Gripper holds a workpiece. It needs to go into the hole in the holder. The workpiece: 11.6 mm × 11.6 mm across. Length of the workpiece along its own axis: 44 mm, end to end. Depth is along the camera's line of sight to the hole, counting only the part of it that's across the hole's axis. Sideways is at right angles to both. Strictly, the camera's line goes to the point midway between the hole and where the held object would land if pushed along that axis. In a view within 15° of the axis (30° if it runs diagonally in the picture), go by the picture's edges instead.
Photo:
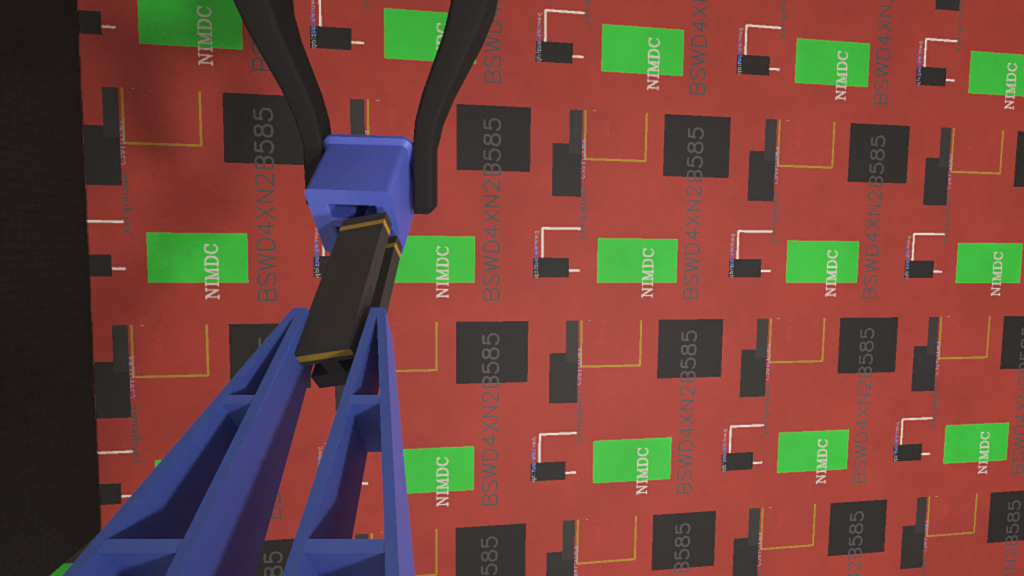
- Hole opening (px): (356, 224)
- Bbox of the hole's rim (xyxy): [327, 205, 382, 241]
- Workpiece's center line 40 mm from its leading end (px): (337, 352)
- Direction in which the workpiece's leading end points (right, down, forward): [0.00, -0.68, 0.73]

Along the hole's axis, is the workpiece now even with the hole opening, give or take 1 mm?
No
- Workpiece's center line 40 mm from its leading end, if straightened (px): (329, 360)
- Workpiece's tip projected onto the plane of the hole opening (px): (376, 225)

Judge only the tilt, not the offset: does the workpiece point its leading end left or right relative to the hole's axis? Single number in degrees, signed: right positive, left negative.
-1

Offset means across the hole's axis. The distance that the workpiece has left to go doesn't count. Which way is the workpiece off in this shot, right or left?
It's off to the right.

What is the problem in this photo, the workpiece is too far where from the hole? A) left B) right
B

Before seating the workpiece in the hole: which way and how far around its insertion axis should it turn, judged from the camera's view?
clockwise 12°

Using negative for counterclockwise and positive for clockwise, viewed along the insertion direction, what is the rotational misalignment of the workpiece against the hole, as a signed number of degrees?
-12°

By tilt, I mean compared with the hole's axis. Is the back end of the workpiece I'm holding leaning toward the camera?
Yes.

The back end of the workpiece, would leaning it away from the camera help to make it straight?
Yes

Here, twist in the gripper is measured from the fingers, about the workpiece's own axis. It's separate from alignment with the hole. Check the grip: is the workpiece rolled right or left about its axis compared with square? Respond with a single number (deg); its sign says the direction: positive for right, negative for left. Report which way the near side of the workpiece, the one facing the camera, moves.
-12

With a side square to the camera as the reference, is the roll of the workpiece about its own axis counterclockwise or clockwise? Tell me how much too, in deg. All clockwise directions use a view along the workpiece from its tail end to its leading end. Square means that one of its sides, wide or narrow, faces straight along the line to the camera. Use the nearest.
Counterclockwise, 35°
